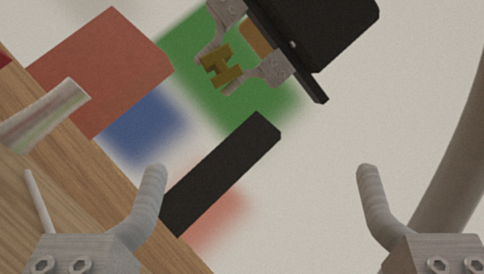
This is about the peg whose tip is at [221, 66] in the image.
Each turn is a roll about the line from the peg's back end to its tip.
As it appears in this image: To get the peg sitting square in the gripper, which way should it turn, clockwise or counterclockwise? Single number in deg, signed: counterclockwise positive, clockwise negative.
14
